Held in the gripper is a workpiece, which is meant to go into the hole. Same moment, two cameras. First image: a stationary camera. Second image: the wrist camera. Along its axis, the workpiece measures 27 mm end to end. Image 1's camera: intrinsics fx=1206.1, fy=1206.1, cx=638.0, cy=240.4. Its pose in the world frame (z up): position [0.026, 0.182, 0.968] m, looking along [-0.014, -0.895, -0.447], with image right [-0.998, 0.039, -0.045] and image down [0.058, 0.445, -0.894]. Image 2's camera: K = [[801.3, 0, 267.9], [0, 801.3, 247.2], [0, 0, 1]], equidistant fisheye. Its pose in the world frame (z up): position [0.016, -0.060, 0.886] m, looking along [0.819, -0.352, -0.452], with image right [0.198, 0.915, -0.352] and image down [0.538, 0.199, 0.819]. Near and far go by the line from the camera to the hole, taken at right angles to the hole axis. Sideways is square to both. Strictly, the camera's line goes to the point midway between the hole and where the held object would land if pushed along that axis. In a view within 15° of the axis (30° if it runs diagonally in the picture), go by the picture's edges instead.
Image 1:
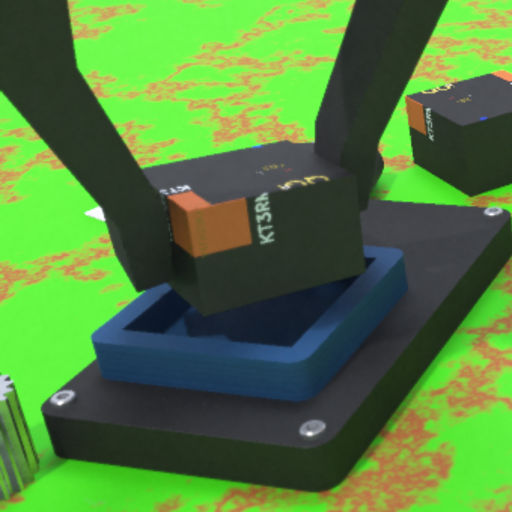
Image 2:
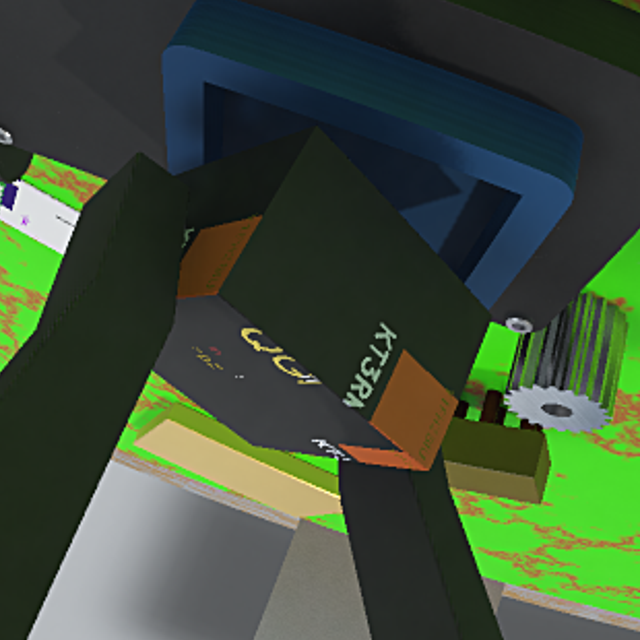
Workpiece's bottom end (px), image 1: x=255, y=270
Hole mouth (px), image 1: x=255, y=292
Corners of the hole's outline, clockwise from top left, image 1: x=121, y=329, x=224, y=245, x=377, y=258, x=291, y=347
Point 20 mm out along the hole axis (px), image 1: x=240, y=223
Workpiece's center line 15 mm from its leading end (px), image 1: x=248, y=215
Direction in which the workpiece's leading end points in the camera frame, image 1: [0.02, 0.94, 0.35]
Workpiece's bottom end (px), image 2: x=317, y=244
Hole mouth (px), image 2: x=337, y=220
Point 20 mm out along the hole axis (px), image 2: x=295, y=327
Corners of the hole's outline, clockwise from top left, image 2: x=203, y=81, x=523, y=195, x=436, y=324, x=202, y=238
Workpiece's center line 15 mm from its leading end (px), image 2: x=274, y=322
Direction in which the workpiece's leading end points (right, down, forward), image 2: [0.45, -0.78, 0.44]
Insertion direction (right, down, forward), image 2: [0.35, -0.82, 0.45]
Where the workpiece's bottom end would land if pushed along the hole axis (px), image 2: x=328, y=215
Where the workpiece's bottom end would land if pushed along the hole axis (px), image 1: x=259, y=289
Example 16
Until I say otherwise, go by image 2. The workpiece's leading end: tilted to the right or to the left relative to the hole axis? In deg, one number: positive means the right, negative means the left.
+6
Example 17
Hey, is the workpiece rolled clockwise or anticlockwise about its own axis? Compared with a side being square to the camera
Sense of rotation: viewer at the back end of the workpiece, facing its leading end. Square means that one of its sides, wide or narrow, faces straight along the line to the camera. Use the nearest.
Clockwise
